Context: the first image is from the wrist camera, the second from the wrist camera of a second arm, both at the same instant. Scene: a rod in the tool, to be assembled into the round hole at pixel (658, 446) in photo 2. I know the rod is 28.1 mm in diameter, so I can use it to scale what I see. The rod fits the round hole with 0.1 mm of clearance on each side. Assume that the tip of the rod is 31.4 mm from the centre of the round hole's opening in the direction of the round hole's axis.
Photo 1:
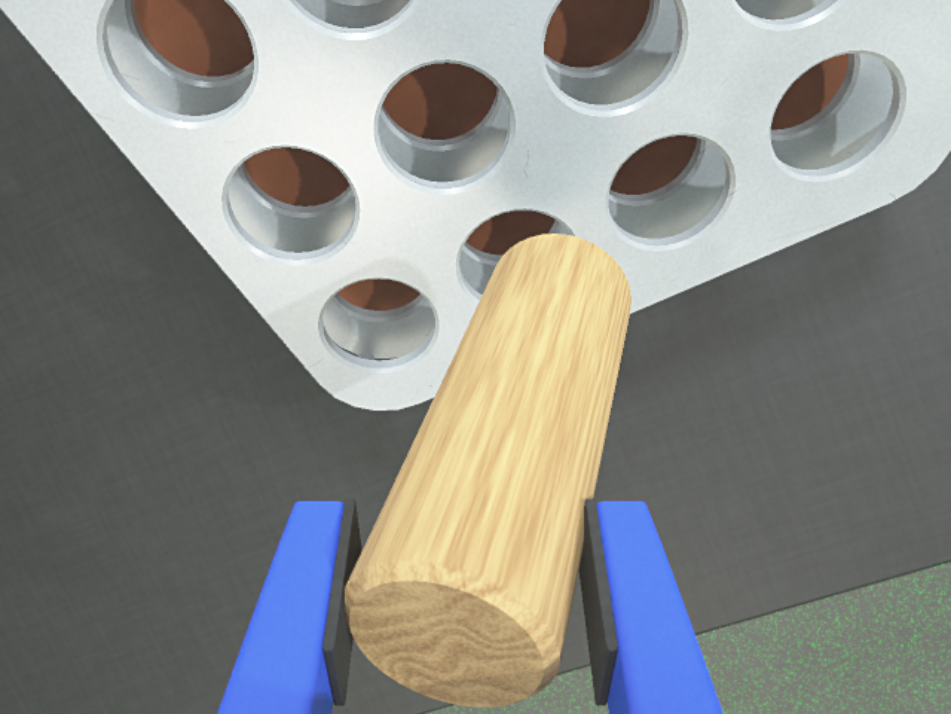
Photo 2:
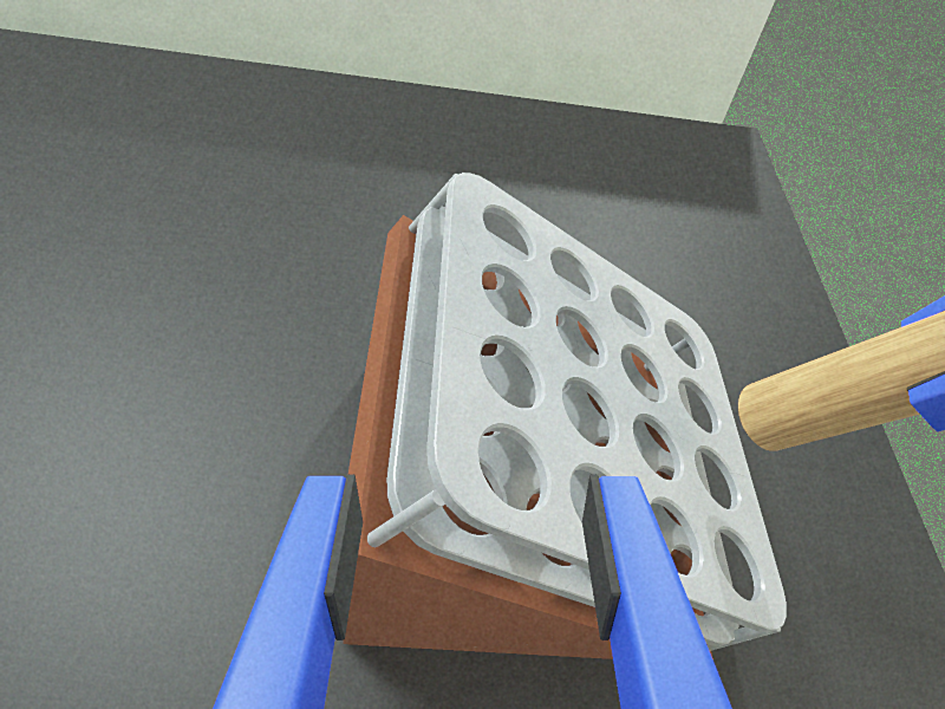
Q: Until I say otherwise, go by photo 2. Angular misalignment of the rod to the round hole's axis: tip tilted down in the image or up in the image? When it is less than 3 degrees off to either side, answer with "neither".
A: up
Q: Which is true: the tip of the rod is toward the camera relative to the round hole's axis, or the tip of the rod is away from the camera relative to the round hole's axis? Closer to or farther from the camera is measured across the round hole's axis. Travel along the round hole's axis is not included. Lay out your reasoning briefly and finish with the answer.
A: Photo 2: tip at [761, 417], round hole at [658, 446]
Photo 1: tip at [561, 292], round hole at [445, 130]
Let g be the gap along the axis, d the offset away from photo 2's camera, and s the offset downward in photo 2
s ≈ 8.6 mm
In photo 2 it looks 41.1 mm out along the axis: 0.87 g + 0.49 d - 0.01 s = 41.1
In photo 1 it looks 18.5 mm across the axis (right is positive): 0.83 d - 0.56 s = 18.5
Solving: g = 31.5 mm, d = 28.1 mm
So: away
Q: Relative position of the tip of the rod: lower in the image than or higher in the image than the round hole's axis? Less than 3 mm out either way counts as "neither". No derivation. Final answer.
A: lower
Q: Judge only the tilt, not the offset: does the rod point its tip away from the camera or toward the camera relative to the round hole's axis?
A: away
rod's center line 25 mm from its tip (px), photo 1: [536, 367]
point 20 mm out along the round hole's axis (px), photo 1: [451, 174]
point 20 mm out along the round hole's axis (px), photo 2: [699, 424]
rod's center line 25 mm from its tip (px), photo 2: [815, 400]
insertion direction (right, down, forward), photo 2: [-0.61, 0.51, 0.61]
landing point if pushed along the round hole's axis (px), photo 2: [698, 450]
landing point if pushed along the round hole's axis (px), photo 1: [538, 213]
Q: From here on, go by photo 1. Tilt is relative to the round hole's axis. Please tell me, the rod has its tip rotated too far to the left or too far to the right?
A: Too far to the right.
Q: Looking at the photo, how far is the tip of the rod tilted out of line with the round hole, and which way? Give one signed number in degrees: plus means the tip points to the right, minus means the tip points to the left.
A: 19°
